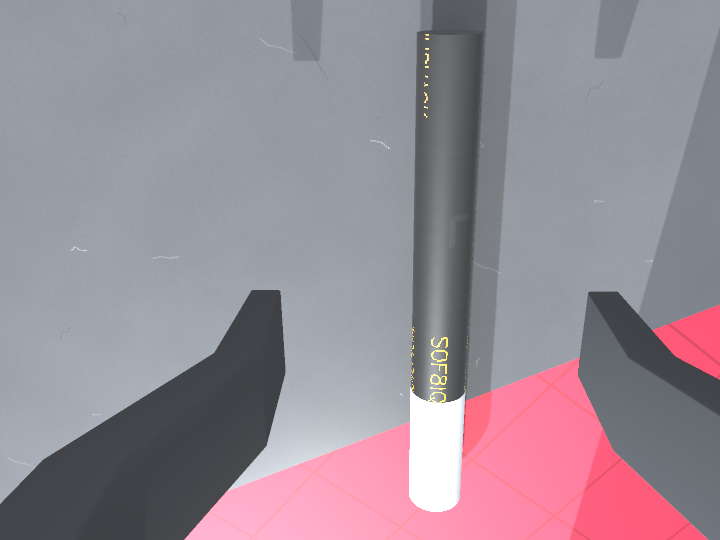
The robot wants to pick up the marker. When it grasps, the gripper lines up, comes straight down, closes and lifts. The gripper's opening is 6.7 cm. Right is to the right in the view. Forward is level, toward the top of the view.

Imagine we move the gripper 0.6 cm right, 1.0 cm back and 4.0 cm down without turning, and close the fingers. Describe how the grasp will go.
It's held firmly, and lifts cleanly.
